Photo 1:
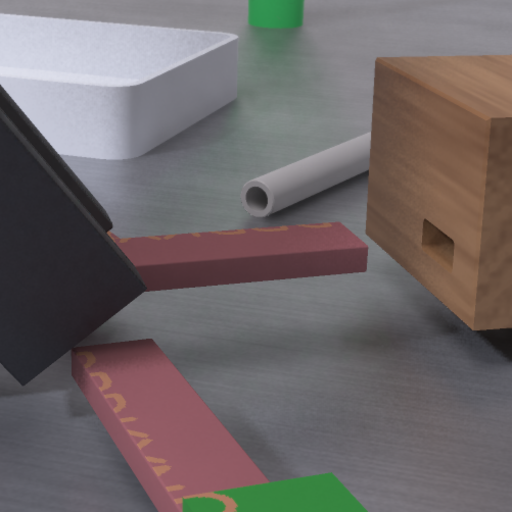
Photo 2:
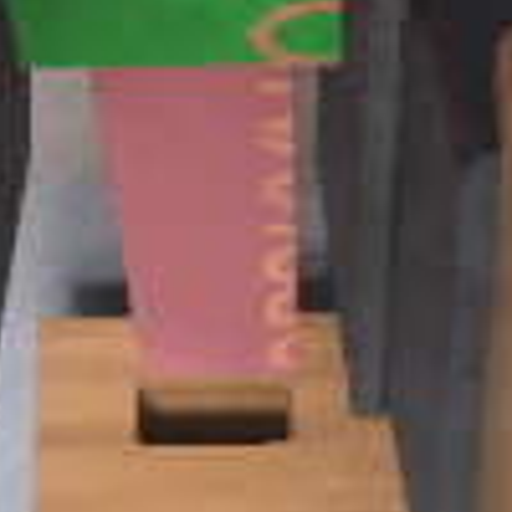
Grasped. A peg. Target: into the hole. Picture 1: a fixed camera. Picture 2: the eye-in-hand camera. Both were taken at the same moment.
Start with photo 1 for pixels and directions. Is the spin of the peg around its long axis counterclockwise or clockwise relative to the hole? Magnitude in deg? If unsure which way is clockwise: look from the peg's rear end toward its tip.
Clockwise, 2°
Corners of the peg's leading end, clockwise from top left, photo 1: [339, 221], [368, 246], [366, 272], [337, 246]
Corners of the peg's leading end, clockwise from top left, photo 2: [143, 323], [297, 321], [298, 374], [142, 376]
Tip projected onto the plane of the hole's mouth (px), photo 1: [437, 241]

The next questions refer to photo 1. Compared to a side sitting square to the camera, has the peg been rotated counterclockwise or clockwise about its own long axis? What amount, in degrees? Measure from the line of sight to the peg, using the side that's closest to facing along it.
Clockwise, 22°
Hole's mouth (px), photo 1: [437, 245]
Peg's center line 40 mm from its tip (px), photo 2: [197, 105]

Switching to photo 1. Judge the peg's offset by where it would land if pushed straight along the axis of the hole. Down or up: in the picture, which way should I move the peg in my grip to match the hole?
down

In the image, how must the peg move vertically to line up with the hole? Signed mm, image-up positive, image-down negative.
-0.7 mm

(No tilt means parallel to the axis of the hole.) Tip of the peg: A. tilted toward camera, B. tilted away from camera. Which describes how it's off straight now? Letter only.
B
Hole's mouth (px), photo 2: [214, 413]
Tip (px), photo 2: [220, 348]
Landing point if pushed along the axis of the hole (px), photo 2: [214, 420]
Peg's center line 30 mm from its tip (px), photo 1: [184, 260]
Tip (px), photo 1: [352, 246]
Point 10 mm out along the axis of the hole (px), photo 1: [383, 248]
